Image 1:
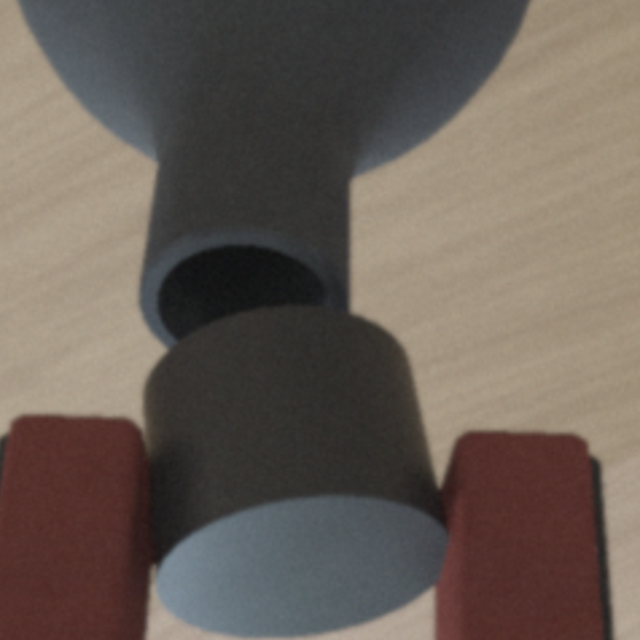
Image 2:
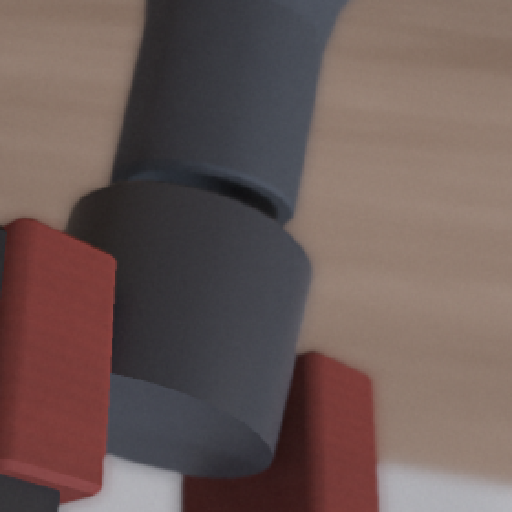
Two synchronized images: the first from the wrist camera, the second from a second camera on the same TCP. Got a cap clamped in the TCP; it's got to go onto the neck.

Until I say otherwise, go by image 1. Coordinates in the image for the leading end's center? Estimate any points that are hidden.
[277, 390]
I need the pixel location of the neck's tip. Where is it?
[244, 308]
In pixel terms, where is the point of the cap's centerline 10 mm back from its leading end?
[294, 504]
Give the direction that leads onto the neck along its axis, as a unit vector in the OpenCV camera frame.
[0.04, -0.78, 0.62]
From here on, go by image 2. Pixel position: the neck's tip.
[200, 202]
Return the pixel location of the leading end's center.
[189, 248]
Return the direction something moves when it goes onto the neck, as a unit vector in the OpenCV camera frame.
[0.20, -0.95, 0.26]
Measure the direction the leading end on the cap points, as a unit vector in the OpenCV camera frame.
[0.26, -0.87, 0.41]
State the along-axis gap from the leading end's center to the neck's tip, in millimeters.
5.5
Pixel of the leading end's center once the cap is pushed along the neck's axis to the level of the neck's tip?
[202, 185]
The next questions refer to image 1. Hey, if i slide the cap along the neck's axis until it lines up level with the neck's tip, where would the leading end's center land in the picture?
[280, 336]
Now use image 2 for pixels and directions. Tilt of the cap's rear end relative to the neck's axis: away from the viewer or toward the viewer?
toward
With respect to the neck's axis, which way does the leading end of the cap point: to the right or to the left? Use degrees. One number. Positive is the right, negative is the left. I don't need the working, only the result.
4
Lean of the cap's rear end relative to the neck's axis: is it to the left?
yes
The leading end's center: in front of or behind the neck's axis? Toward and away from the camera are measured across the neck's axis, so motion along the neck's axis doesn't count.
in front
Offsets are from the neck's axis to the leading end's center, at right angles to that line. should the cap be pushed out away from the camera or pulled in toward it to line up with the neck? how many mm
pushed out away from the camera, 4.0 mm
